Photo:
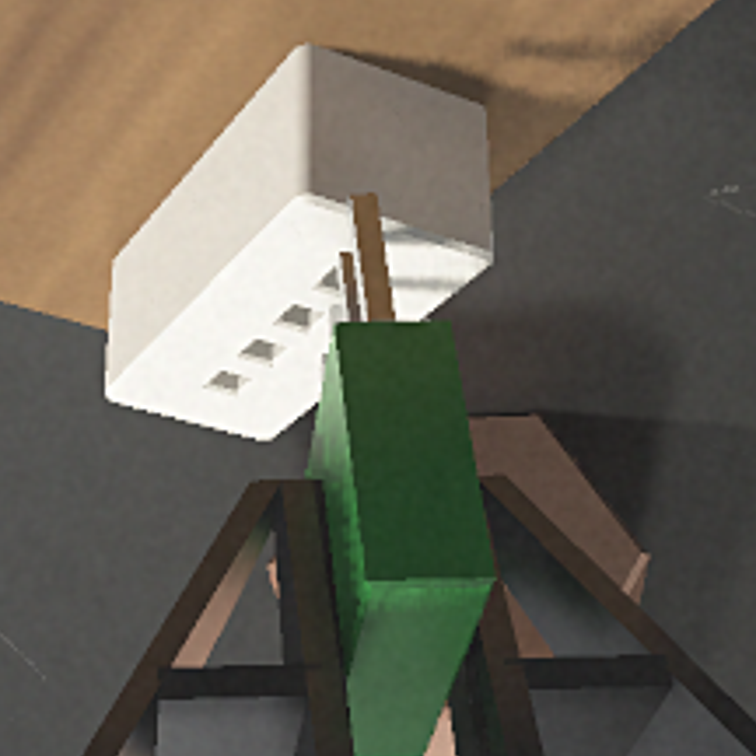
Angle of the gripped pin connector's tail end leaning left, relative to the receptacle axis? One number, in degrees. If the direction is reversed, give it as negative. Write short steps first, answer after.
Tip at (346, 286)
20 mm back along its center line: (384, 577)
If it were straight, that would be at (348, 595)
The difference has a component of 35.1 px right
At about 18.51 px/mm, that's 35.1 / 18.51 = 1.9 mm
Its tail end leans asin(1.9 / 20) = 5° that way, so its tip points left
Answer: -5

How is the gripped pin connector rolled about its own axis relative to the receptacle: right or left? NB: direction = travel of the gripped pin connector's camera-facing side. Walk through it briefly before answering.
Across its tip, its midline runs from (333, 286) to (358, 286)
Matched to the receptacle, that would run from (335, 283) to (356, 289)
So it's rolled about 24° left
Answer: left

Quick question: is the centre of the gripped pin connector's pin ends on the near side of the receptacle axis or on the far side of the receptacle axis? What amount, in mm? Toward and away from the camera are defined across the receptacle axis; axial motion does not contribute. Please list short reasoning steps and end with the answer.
Tip at (346, 286), receptacle at (283, 336)
Gap along the axis ≈ 2.2 mm
Pushed straight in, it lands at (345, 256)
Its miss has a component of 80.2 px to the near side
Scale that way ≈ 8.18 px/mm
Offset = 80.2 / 8.18 = 9.8 mm
Answer: 9.8 mm to the near side

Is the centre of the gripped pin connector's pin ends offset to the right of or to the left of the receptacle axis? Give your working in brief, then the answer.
Tip at (346, 286), receptacle at (283, 336)
Gap along the axis ≈ 2.2 mm
Pushed straight in, it lands at (345, 256)
Its miss has a component of 62.3 px right
Scale that way ≈ 15.71 px/mm
Offset = 62.3 / 15.71 = 4.0 mm
Answer: right

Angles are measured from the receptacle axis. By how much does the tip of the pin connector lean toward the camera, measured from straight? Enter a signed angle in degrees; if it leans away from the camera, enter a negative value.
-6°

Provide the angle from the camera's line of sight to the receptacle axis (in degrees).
60

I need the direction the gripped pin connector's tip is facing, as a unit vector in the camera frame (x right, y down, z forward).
[-0.04, -0.83, 0.56]

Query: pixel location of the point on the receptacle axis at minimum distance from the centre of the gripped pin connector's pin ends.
(282, 365)
